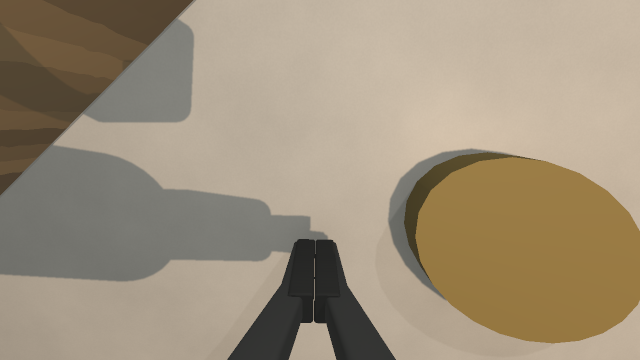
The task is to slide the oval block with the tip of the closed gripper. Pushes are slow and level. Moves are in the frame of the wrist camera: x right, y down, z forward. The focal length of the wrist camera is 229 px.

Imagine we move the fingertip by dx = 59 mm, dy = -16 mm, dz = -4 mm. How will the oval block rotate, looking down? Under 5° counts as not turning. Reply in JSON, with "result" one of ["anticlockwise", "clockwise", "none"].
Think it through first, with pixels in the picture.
The push goes from [315, 250] to [438, 219].
In the picture, it goes mostly right.
The center of mass is at [522, 253].
The push's line passes above the center of mass.
Pushing right, above the center of mass, turns it clockwise.
Answer: {"result": "clockwise"}

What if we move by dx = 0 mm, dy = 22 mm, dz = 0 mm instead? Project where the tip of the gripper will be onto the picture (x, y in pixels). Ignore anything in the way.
[315, 294]
